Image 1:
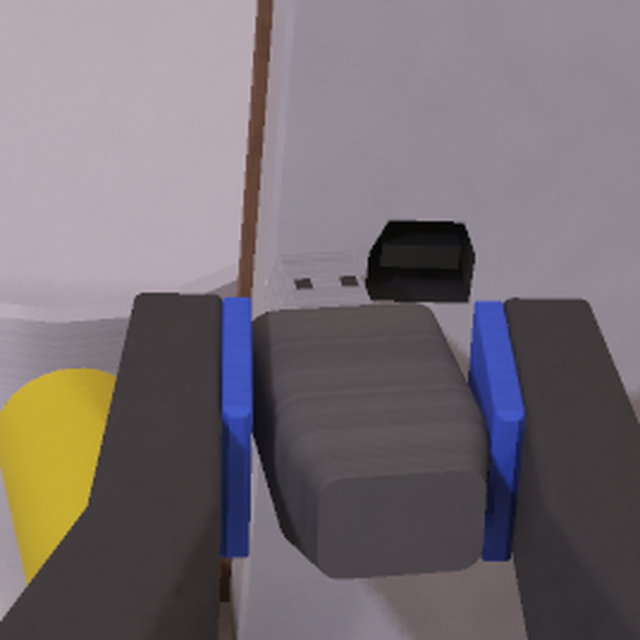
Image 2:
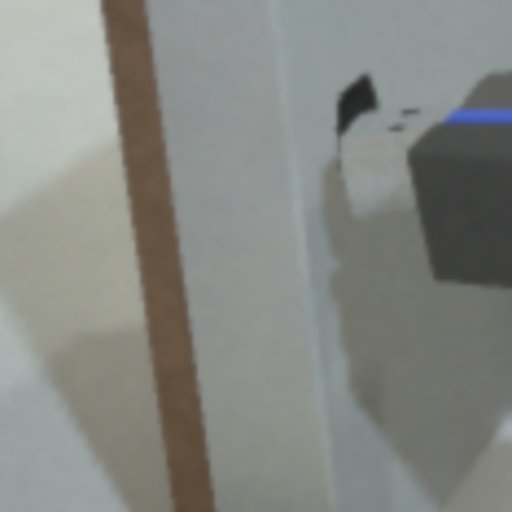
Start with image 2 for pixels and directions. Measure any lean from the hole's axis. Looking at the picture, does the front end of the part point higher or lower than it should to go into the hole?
lower
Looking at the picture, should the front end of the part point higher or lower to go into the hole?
higher
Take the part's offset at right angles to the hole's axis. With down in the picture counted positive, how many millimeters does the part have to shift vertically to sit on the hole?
-4 mm
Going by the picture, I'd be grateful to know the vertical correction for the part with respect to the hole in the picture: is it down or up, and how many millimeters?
Up, 4 mm
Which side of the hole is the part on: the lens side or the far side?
the lens side
